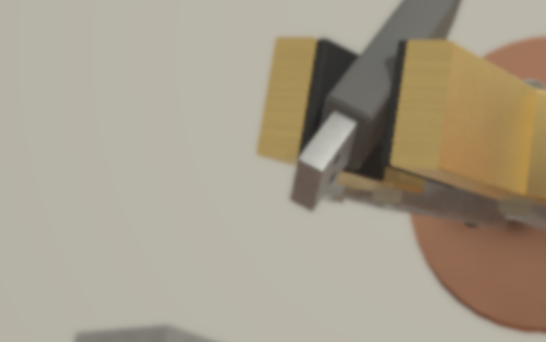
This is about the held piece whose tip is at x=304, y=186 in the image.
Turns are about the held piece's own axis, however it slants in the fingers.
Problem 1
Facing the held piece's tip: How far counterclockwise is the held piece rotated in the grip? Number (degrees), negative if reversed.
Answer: -30

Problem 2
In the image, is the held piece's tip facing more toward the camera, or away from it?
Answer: Toward

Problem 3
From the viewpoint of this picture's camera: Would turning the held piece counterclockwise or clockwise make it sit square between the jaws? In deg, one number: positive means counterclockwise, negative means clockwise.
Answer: 30

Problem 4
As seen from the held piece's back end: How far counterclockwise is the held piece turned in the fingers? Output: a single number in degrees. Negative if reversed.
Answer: 30

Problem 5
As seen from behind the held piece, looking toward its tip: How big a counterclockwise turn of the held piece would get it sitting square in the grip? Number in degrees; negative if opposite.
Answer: -30
